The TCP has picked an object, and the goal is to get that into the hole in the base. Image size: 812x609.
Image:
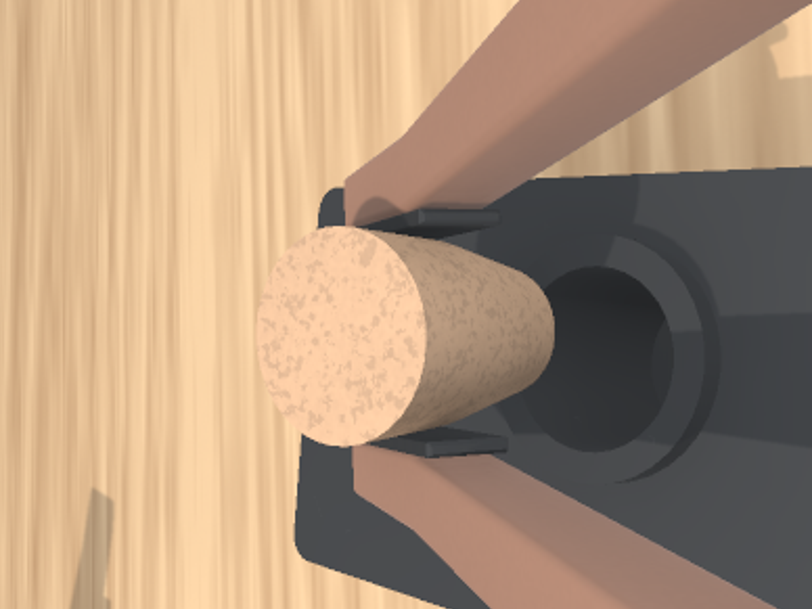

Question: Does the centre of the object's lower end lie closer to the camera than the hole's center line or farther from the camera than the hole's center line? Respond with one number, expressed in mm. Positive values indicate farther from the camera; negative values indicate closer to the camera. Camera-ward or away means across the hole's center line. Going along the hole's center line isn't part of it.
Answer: +13.3

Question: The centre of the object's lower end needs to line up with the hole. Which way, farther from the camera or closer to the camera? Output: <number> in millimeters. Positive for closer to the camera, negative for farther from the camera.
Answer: +13.3

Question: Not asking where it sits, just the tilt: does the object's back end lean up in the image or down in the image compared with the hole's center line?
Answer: Down

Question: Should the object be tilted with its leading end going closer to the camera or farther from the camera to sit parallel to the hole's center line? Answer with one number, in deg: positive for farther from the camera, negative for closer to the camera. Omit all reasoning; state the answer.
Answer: -8

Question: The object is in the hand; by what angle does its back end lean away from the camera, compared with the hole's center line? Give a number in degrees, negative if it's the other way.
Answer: -8
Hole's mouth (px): (590,359)
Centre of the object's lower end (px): (497,331)
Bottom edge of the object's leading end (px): (495,395)
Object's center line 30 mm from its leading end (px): (357,335)
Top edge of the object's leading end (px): (499,266)
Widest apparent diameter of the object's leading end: 128 px
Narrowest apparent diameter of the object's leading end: 110 px
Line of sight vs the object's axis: 31 degrees
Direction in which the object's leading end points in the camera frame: [0.62, -0.03, 0.78]
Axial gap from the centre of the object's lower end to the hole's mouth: 2.5 mm
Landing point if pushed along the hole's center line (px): (509,332)
